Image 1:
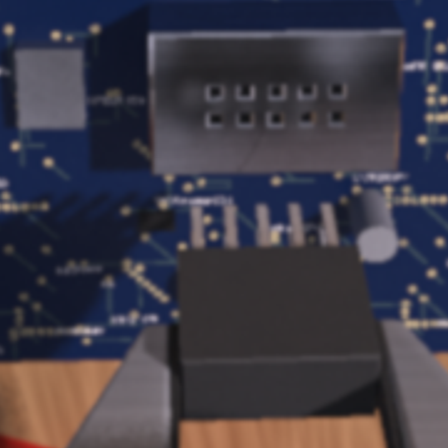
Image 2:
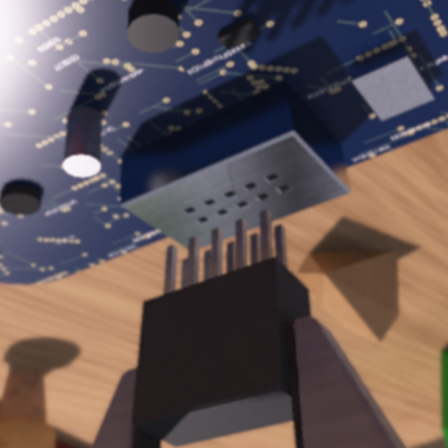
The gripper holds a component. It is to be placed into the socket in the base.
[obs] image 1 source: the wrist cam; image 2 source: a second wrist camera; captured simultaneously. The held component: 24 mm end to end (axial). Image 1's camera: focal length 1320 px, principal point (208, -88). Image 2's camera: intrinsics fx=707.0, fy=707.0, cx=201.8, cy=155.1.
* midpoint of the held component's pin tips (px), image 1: (261, 221)
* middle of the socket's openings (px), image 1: (276, 105)
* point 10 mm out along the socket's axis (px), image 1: (283, 150)
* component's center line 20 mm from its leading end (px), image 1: (276, 361)
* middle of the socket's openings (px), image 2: (236, 200)
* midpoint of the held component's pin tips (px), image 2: (224, 237)
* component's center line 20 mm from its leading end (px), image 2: (224, 388)
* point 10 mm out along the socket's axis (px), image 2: (241, 261)
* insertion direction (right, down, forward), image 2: [-0.05, -0.81, 0.59]
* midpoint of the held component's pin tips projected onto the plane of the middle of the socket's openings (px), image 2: (219, 168)
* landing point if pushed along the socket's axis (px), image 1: (254, 169)
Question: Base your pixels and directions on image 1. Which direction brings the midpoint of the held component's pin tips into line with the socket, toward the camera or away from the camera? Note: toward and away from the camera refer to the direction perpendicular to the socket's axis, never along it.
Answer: toward
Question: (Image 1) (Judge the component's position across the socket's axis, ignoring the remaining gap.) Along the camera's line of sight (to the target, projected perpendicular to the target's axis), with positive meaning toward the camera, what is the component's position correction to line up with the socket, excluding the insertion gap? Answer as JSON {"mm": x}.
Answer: {"mm": 7.9}
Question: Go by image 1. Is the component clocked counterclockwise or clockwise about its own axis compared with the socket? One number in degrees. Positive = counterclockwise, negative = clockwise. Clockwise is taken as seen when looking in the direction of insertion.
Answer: 0
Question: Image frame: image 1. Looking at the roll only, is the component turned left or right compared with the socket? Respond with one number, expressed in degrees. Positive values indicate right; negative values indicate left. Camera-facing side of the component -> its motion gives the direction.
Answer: 0
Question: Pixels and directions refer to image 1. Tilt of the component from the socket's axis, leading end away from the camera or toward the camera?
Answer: toward
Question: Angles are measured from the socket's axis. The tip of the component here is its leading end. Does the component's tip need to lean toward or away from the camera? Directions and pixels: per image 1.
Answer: It needs to lean away from the camera.
